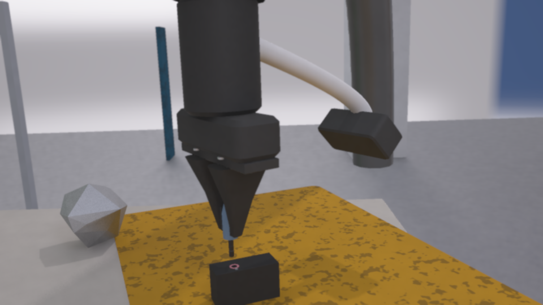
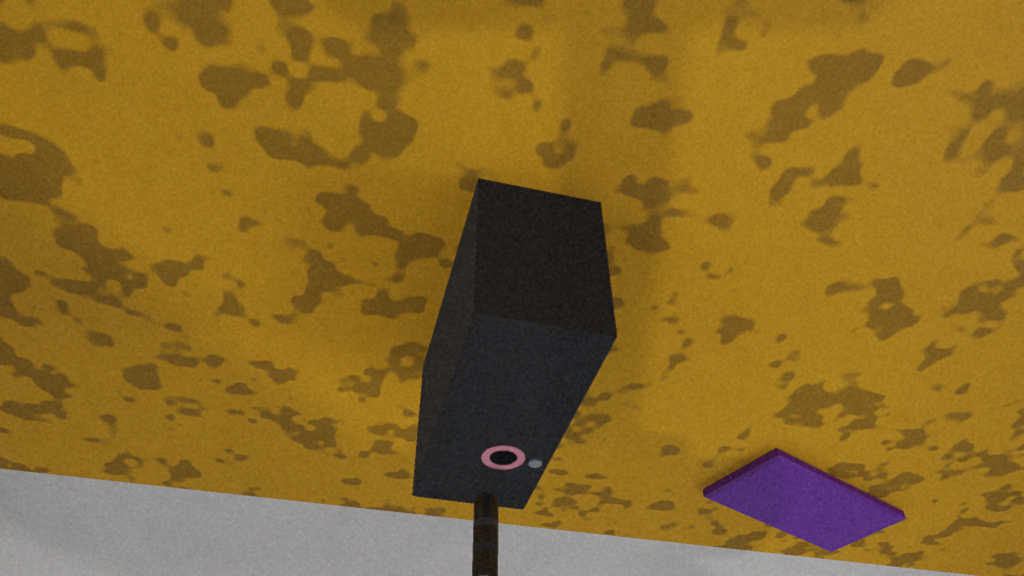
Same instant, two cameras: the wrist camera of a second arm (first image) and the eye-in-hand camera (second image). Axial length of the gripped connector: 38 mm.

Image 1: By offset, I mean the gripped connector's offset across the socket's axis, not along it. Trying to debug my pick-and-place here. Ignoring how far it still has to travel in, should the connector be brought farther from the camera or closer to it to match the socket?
Closer
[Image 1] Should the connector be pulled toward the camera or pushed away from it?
pulled
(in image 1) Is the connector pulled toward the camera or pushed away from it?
pushed
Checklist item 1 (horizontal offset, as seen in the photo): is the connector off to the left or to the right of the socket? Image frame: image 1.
Left
